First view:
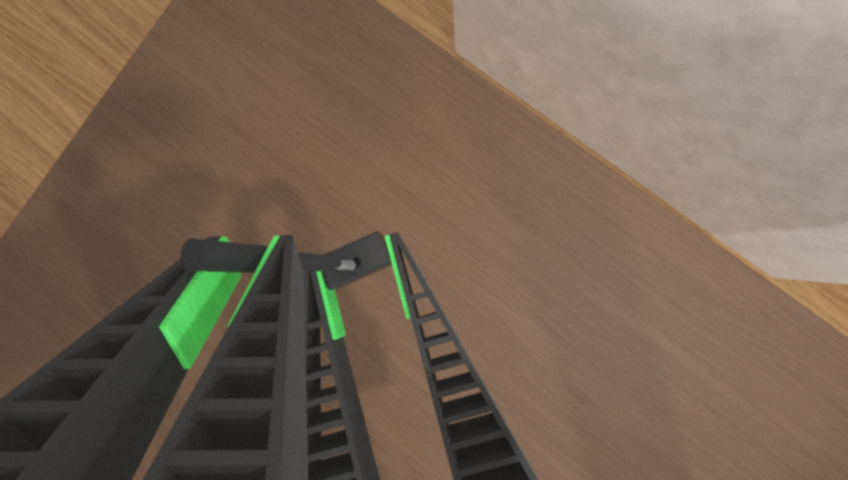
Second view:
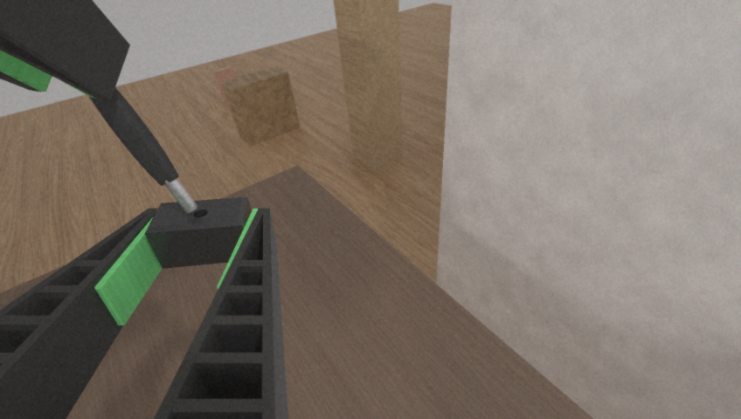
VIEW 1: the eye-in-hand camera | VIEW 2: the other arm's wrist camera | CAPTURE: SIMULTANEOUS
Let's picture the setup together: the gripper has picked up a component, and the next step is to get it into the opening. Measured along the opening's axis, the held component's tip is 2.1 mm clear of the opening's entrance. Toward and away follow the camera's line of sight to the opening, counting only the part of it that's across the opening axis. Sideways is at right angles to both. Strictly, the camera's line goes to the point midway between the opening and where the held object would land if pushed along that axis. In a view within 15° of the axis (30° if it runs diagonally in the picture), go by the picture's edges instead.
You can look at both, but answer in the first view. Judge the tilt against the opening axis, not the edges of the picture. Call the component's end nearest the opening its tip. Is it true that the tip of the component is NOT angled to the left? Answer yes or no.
yes
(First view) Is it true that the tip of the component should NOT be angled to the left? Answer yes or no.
no
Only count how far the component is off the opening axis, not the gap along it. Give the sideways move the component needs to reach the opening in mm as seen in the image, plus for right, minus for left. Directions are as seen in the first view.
+1.3 mm
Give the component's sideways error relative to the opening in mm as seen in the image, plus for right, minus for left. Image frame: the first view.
-1.3 mm
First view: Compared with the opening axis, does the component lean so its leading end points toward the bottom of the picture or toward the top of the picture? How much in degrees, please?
1° down
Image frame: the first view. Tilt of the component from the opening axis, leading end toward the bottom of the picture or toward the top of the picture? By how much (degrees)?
1° down
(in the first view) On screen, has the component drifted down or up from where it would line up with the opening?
Down
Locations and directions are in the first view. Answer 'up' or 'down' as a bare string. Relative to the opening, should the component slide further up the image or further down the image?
up
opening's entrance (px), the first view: x=356, y=262
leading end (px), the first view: x=351, y=265
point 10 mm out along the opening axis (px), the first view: x=351, y=261
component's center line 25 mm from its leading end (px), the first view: x=308, y=262
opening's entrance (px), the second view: x=200, y=213
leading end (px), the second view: x=192, y=209
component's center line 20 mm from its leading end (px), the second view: x=147, y=151
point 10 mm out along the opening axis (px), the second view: x=190, y=186
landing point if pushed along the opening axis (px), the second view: x=194, y=215
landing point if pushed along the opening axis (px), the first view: x=352, y=265
